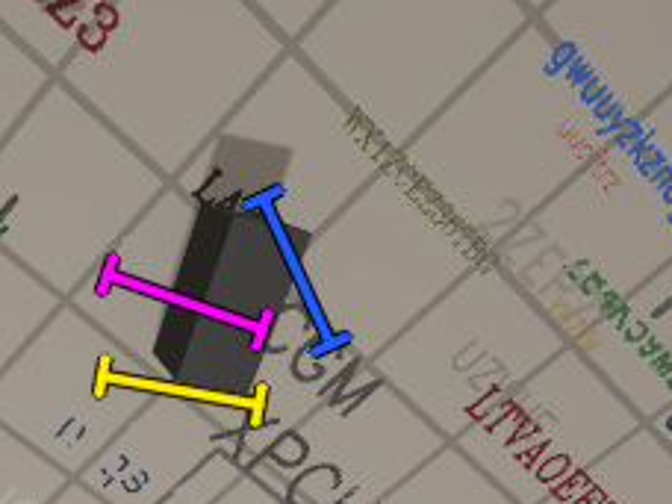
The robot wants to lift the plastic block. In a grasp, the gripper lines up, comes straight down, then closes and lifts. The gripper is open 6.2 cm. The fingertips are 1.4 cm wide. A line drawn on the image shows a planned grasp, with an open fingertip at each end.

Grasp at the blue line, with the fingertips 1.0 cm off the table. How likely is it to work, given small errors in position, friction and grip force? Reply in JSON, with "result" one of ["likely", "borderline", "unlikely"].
{"result": "unlikely"}
